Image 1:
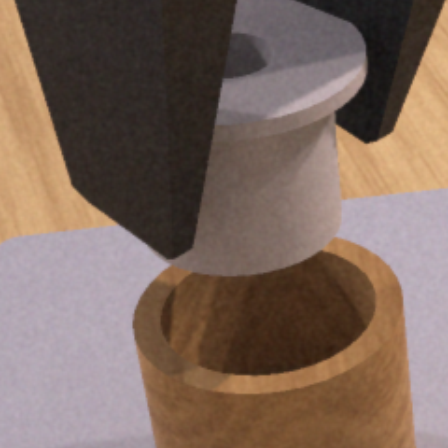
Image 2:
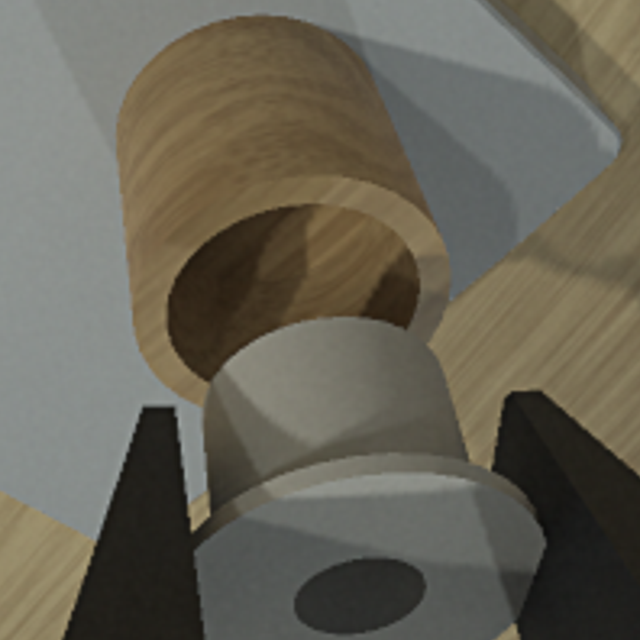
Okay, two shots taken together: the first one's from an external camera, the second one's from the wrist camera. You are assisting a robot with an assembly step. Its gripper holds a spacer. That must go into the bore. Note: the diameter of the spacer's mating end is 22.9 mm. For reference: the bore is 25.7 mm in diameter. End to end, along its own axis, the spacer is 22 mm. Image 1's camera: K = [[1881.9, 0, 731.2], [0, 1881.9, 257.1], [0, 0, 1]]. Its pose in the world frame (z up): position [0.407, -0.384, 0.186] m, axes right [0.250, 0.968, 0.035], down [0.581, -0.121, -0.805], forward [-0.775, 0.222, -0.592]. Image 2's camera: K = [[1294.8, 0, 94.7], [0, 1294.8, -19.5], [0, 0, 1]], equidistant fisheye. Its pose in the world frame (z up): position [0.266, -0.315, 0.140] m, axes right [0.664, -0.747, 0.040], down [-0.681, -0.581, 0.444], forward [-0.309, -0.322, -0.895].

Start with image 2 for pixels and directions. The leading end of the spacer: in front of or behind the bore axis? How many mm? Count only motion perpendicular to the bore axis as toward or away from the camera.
2 mm behind
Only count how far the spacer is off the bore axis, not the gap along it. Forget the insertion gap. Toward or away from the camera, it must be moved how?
Toward the camera
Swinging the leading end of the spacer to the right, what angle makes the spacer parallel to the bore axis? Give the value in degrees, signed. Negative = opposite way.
-2
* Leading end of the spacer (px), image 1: [243, 220]
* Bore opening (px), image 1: [269, 307]
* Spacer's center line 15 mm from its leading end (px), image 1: [231, 109]
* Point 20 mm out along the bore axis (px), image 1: [250, 171]
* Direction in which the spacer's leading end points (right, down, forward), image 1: [-0.05, 0.83, 0.56]
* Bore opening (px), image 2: [294, 307]
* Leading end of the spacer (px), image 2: [325, 408]
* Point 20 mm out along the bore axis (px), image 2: [330, 454]
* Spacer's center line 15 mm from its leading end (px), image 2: [348, 532]
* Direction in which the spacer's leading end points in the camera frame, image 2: [0.00, -0.45, 0.89]
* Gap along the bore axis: 13 mm
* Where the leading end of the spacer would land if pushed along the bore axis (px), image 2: [301, 317]
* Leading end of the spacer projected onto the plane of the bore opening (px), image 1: [255, 307]
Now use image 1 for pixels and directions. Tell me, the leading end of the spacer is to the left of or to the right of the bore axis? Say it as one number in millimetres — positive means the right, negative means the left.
-2
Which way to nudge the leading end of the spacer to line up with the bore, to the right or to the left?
Right
